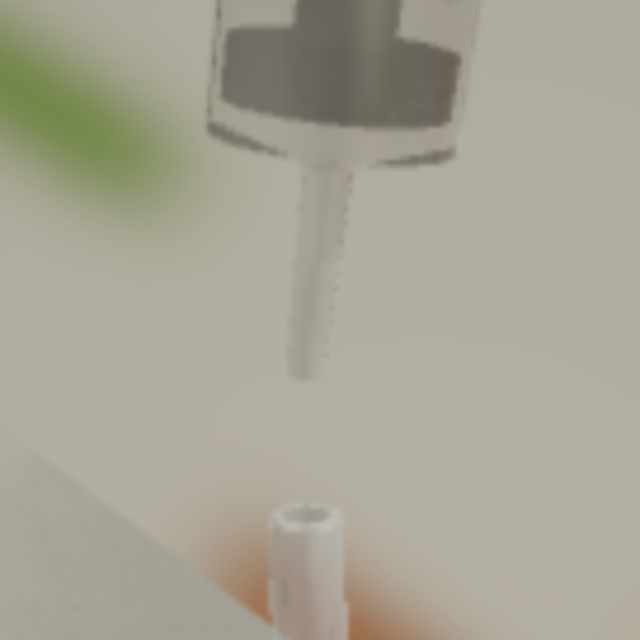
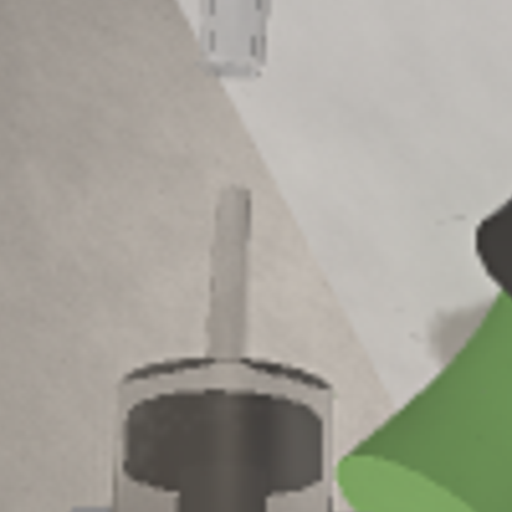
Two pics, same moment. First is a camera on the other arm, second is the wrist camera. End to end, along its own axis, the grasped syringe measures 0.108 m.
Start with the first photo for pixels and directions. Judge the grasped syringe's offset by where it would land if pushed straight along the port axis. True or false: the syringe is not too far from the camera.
True
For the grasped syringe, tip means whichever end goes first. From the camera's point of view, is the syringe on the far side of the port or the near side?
The near side
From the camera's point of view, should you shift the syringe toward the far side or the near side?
The far side
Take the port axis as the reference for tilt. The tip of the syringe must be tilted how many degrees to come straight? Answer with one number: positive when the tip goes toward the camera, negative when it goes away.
+8°
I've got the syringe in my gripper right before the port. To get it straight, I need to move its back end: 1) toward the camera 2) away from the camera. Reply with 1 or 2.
2
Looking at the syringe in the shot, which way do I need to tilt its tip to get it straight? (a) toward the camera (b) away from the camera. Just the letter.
a
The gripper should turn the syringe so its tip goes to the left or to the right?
So the tip goes to the right.
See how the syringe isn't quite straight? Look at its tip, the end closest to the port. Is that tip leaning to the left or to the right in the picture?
Left
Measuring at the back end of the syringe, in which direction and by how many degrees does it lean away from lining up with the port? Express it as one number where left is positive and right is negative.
-6°
